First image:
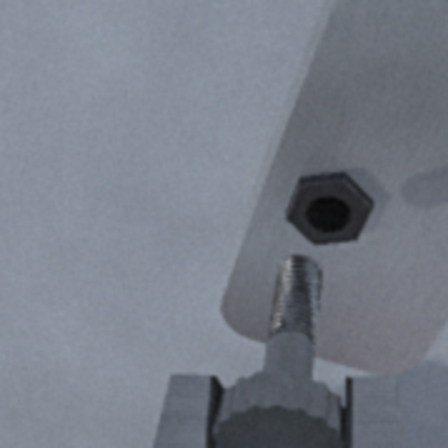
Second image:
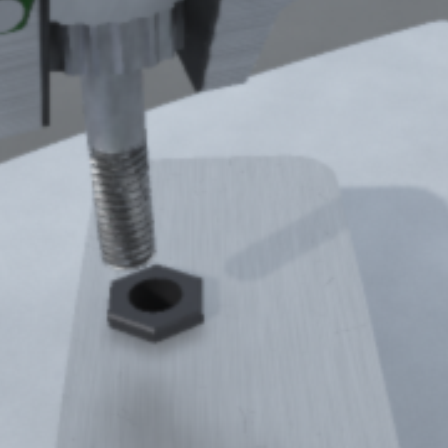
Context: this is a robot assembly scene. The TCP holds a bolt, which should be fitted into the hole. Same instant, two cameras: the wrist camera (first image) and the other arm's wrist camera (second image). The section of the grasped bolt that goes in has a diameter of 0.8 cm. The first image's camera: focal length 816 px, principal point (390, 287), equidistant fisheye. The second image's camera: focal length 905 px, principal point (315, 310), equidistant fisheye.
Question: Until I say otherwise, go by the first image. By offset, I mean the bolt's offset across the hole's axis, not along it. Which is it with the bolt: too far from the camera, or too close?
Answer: Too far from the camera, 4.3 mm.
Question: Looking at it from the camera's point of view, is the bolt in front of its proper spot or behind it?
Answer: behind
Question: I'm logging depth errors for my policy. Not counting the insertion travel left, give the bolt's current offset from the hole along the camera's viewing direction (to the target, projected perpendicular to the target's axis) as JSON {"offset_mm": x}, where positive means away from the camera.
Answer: {"offset_mm": 4.3}
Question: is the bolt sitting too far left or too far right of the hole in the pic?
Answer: too far left
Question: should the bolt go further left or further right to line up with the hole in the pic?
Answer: further right
